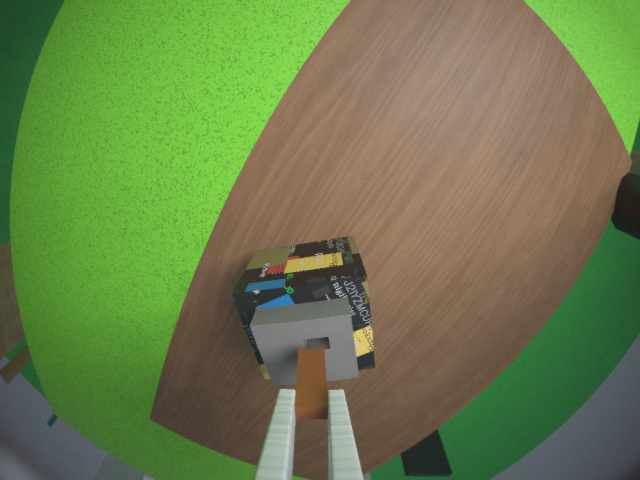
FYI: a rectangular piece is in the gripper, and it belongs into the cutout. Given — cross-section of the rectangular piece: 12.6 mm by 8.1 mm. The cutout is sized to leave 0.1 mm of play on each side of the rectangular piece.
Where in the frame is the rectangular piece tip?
[311, 355]

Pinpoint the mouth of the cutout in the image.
[316, 344]

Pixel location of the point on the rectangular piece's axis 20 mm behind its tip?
[311, 383]

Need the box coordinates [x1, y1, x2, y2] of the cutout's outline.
[302, 336, 330, 351]

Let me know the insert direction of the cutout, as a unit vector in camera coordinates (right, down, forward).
[0.01, -0.33, 0.95]

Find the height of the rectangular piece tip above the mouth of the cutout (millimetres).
5.7

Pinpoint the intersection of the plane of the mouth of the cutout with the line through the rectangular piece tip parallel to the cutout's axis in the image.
[312, 347]

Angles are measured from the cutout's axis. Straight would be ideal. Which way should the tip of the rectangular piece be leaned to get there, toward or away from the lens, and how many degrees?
Toward the lens, 4°

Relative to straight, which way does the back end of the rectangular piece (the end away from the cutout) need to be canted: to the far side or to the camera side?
Far side

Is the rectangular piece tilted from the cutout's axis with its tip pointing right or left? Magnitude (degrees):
1° left

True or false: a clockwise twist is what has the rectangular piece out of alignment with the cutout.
True

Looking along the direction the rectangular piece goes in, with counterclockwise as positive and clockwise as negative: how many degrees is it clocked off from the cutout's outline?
-10°

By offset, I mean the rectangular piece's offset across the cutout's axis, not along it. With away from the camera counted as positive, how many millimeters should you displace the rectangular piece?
-2.4 mm

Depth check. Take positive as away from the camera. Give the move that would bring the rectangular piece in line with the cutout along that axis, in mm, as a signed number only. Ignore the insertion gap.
-2.4
